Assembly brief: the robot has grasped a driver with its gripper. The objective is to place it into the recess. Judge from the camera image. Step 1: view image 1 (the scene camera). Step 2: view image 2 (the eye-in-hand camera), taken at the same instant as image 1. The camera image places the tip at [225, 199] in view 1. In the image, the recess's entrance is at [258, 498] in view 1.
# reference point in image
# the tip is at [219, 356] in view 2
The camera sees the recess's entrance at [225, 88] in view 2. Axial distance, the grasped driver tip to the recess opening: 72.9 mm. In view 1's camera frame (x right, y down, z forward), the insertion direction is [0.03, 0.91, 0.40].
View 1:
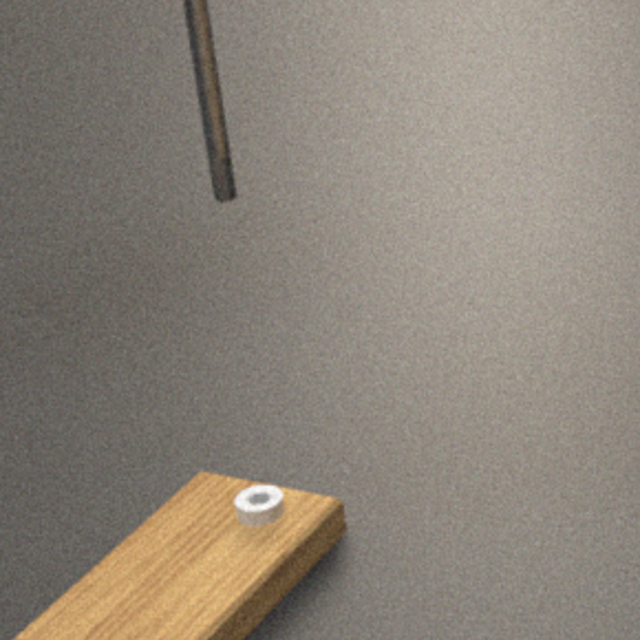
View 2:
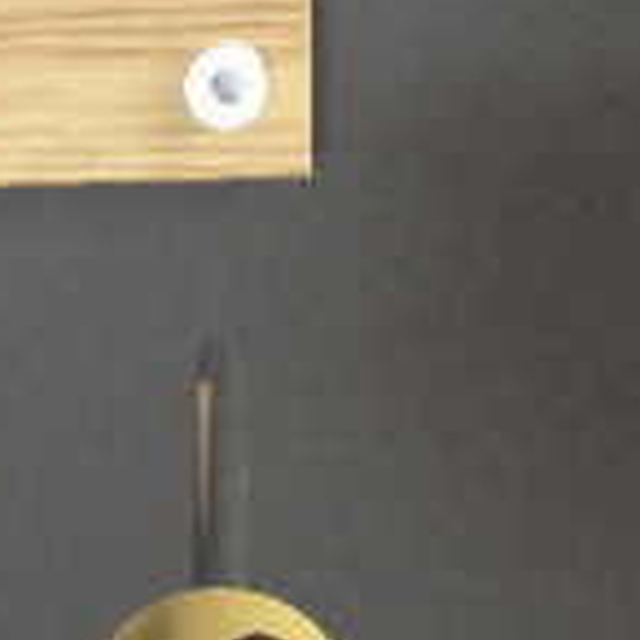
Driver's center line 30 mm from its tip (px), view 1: [204, 61]
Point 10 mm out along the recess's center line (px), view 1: [253, 459]
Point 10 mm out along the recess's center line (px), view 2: [224, 115]
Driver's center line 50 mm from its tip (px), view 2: [219, 617]
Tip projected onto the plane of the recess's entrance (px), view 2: [226, 108]
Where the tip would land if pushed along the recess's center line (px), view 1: [268, 500]
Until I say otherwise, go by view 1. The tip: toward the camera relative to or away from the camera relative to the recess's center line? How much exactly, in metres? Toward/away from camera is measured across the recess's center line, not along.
Toward, 0.0015 m
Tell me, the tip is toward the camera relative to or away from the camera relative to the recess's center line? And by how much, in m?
Toward, 0.0015 m
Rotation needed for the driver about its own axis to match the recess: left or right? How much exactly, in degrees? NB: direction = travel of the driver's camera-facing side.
Unclear from this view: probably between 21.0° left and 8.0° right. I'd look again from closer, or from another side.
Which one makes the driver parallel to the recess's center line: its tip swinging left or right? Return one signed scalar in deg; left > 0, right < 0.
0.7
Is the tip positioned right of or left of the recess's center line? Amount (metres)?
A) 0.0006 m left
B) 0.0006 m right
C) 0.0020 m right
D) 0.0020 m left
C
